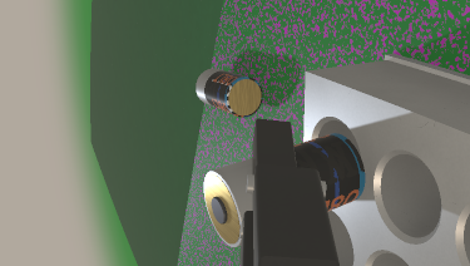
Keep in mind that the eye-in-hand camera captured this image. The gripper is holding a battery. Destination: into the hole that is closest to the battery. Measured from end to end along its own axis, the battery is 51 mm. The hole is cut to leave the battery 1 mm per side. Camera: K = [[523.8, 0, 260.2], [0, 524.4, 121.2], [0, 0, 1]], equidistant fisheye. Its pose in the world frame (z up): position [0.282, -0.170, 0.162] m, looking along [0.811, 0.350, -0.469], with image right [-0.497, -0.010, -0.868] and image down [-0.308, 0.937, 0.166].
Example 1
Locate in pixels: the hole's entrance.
(334, 158)
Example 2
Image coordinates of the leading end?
(342, 167)
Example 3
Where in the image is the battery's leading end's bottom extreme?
(352, 201)
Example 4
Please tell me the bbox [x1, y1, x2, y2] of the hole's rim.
[313, 121, 358, 194]
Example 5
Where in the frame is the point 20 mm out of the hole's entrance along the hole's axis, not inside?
(289, 169)
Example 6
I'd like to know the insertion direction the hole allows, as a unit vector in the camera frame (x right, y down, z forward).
[0.87, -0.17, 0.47]
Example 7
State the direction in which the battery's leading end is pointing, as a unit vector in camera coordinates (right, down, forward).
[0.85, -0.23, 0.48]
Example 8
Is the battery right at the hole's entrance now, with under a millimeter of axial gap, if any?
yes
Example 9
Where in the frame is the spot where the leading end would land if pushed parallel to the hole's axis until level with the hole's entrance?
(344, 166)
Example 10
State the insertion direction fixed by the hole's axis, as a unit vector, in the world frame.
[0.00, 0.00, -1.00]
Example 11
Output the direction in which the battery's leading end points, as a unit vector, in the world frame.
[0.03, -0.06, -1.00]
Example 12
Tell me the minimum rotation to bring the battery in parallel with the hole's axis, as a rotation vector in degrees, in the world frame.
[3, 2, 0]
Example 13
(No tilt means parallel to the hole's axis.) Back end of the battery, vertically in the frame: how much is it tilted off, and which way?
4°, down
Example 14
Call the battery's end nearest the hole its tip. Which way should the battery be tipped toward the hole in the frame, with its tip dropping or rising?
dropping
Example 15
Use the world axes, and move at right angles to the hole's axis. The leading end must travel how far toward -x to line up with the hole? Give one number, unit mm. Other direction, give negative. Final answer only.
-5.8
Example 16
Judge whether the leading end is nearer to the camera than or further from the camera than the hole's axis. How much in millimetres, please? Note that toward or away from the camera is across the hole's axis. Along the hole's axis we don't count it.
nearer, 4.4 mm
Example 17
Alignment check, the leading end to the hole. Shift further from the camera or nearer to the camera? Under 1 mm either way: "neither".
further
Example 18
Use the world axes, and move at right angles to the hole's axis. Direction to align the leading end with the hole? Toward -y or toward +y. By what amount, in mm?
-y, 1.2 mm
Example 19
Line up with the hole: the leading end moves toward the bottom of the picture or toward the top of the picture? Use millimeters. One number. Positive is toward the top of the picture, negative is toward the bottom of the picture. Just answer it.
+4.0
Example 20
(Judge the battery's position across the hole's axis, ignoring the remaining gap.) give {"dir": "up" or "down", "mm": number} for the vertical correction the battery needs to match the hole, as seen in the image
{"dir": "up", "mm": 4.0}
